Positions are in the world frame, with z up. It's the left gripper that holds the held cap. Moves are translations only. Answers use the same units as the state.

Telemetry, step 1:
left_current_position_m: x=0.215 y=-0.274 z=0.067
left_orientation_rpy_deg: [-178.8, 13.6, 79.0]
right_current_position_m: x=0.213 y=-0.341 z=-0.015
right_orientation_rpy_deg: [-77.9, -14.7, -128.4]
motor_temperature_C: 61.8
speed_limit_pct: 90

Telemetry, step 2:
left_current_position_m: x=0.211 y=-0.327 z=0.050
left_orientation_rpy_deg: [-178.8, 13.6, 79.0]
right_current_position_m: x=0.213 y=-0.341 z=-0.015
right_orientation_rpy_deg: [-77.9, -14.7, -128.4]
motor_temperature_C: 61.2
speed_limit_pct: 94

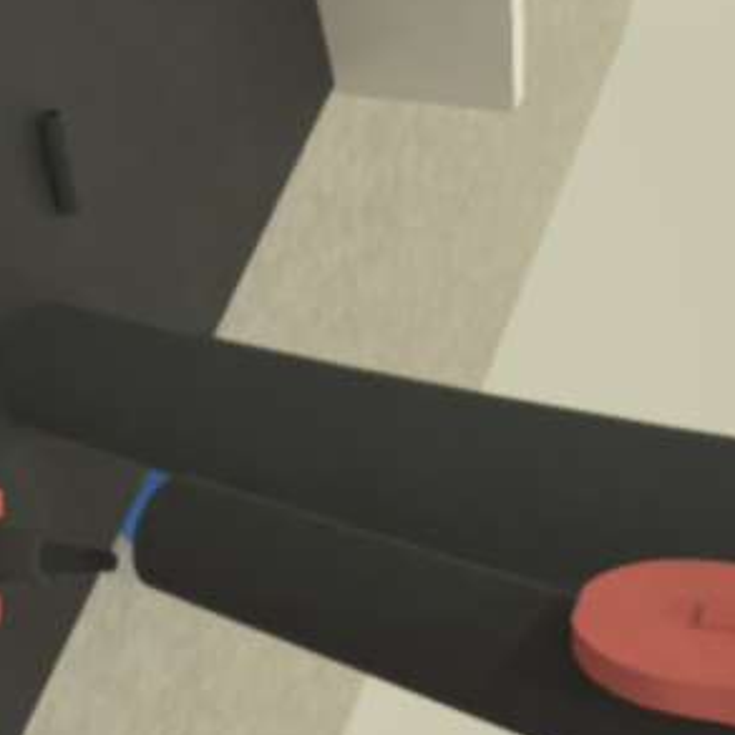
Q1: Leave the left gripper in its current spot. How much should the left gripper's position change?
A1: x=0.000 y=0.000 z=0.000
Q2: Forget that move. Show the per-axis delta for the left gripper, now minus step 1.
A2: x=-0.004 y=-0.053 z=-0.017
